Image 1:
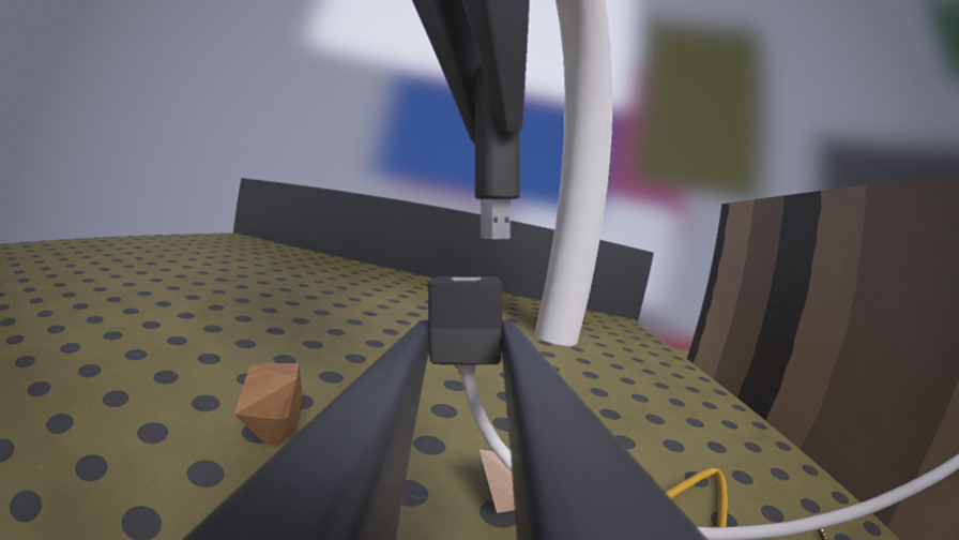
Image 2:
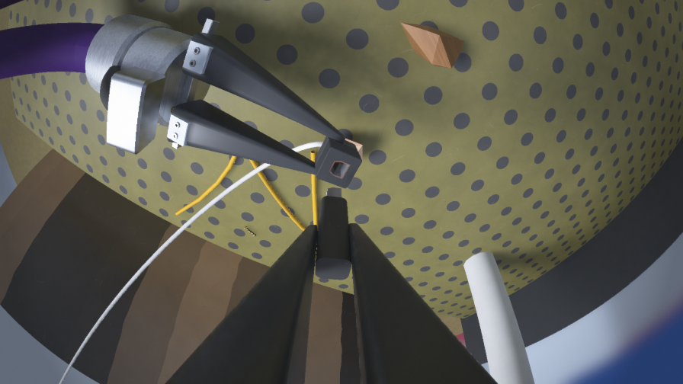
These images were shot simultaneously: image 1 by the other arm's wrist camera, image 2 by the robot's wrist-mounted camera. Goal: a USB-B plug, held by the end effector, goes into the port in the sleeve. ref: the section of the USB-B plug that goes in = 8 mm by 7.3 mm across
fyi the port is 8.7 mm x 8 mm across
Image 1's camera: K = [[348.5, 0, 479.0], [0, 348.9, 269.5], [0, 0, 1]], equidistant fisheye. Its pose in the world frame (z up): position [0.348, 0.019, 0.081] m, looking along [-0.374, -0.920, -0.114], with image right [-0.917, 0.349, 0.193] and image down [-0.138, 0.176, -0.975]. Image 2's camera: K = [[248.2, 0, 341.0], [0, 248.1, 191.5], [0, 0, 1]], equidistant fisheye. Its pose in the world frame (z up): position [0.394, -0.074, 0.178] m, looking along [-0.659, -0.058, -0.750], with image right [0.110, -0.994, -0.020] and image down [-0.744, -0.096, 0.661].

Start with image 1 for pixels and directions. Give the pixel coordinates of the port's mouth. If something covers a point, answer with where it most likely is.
(466, 278)
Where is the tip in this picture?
(496, 238)
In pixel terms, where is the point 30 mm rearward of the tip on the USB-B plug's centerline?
(496, 140)
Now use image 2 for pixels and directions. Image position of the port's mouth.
(338, 169)
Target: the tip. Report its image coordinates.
(333, 193)
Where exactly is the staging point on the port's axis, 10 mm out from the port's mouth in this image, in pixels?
(341, 177)
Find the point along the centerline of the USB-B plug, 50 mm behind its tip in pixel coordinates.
(333, 262)
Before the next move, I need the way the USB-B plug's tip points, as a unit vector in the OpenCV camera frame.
[-0.02, -0.50, 0.86]
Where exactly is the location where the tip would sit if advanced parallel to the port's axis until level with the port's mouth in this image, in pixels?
(331, 182)
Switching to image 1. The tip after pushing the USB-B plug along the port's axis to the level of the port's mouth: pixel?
(496, 278)
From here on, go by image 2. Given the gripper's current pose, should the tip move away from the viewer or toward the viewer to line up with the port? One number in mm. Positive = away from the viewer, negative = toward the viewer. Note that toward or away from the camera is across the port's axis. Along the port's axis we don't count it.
-7.4
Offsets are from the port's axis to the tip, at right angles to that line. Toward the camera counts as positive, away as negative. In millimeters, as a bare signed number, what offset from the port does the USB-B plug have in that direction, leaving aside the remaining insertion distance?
-7.4
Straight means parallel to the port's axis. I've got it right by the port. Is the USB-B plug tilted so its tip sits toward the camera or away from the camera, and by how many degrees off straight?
Tip away from the camera, 4°
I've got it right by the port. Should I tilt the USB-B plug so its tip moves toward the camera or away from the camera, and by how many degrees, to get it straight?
Tip toward the camera, 4°
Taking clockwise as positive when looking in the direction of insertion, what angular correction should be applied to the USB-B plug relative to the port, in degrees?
18°
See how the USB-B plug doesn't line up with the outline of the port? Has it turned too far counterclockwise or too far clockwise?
counterclockwise
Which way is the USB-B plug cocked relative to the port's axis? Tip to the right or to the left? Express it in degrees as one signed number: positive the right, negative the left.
5
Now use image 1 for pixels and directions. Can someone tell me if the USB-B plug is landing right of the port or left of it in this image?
It's landing right of it.
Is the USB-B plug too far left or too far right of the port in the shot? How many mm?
Right, 9.3 mm
